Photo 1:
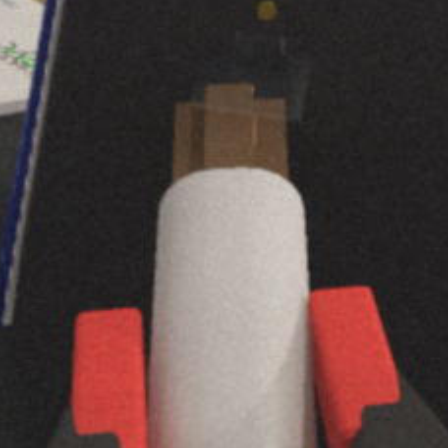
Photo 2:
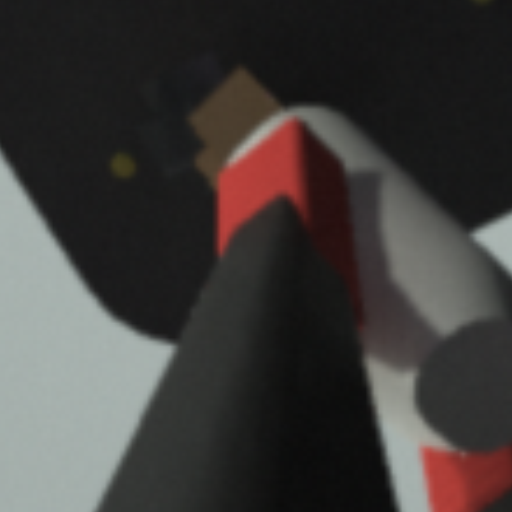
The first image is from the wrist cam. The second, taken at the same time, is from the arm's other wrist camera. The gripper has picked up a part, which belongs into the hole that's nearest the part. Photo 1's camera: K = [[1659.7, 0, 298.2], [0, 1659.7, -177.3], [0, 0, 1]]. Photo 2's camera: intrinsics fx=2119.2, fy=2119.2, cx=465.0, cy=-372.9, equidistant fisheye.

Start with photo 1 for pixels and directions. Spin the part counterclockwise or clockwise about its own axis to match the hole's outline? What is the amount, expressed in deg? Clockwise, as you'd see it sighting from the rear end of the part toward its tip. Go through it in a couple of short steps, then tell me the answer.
Across its tip, its midline runs from (178, 126) to (285, 121)
Matched to the hole, that would run from (178, 116) to (284, 131)
So it's rolled about 14° counterclockwise
Answer: Clockwise, 14°
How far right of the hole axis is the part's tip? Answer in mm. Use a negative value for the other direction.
-2.9
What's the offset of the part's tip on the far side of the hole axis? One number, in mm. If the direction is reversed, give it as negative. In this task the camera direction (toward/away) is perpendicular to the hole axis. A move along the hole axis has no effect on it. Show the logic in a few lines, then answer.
Photo 1: tip at (231, 123), hole at (251, 83)
Photo 2: tip at (256, 135), hole at (208, 124)
Let g be the gap along the axis, d the offset away from photo 1's camera, and s the offset to the right in photo 1
s ≈ -2.9 mm
In photo 1 it looks 3.8 mm out along the axis: 0.38 g + 0.92 d + 0.02 s = 3.8
In photo 2 it looks 1.0 mm out along the axis: 0.42 g - 0.66 d - 0.62 s = 1.0
Solving: g = 2.8 mm, d = 3.0 mm
Answer: 3.0
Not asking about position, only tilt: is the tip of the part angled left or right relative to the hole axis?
Right
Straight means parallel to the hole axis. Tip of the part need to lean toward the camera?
No
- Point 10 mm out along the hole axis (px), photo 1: (259, 119)
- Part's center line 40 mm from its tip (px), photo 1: (231, 410)
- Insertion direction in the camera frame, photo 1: [-0.10, -0.23, 0.97]
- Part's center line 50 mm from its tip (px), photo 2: (460, 360)
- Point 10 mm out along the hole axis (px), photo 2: (210, 173)
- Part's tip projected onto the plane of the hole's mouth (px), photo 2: (255, 121)
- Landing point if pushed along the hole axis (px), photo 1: (230, 113)
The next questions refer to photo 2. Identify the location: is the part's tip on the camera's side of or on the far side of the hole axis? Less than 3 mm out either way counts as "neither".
neither
